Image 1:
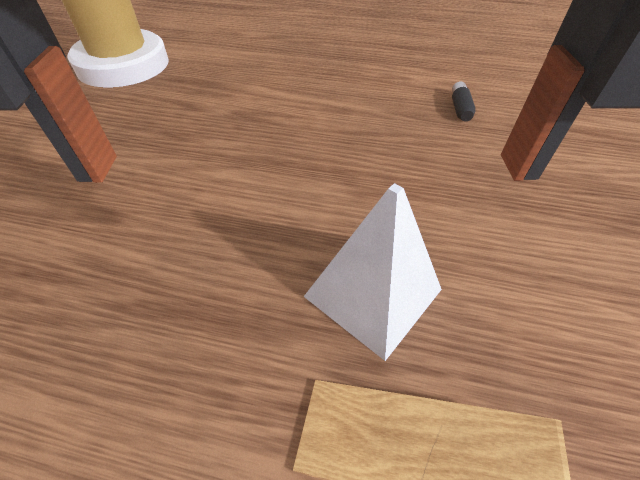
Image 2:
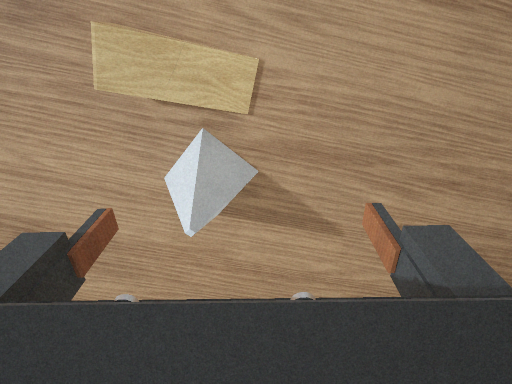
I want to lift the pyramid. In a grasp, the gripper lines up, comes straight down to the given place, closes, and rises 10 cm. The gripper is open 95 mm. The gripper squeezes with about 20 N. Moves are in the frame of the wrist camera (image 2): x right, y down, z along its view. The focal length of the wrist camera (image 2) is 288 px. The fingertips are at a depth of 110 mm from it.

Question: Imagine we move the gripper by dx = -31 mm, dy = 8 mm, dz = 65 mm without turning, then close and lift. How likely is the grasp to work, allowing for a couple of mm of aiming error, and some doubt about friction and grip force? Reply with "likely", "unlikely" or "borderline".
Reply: borderline
